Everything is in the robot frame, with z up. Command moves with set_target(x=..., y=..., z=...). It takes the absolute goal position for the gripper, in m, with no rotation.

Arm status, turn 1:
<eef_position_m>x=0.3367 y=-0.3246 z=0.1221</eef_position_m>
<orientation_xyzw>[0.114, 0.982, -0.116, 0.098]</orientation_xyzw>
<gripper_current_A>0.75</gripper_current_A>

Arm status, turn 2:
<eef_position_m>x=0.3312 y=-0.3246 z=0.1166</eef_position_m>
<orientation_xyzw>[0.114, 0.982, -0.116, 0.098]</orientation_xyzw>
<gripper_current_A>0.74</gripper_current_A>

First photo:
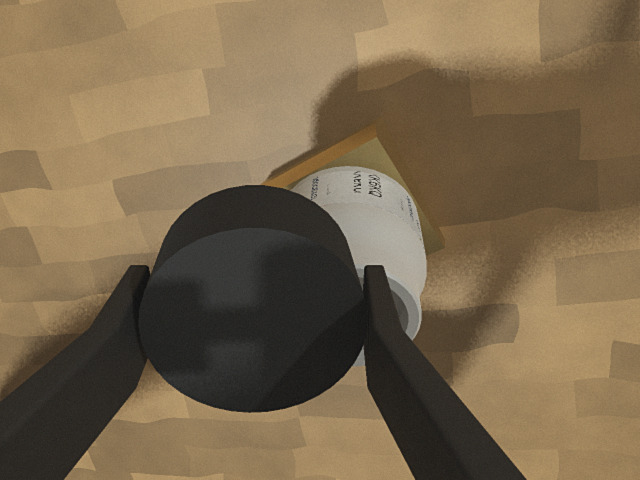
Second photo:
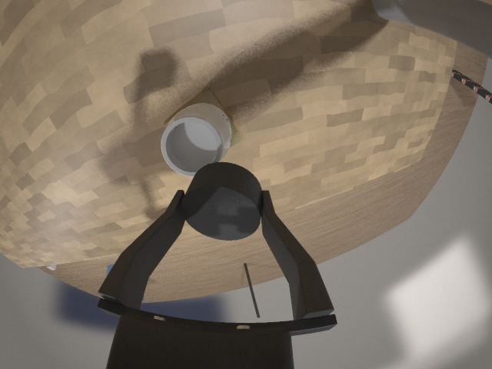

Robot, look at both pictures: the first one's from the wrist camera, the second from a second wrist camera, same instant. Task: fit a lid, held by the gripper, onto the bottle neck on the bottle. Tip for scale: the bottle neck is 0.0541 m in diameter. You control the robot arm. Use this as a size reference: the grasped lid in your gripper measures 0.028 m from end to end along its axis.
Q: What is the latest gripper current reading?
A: 0.74 A

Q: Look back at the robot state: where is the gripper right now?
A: x=0.3312 y=-0.3246 z=0.1166
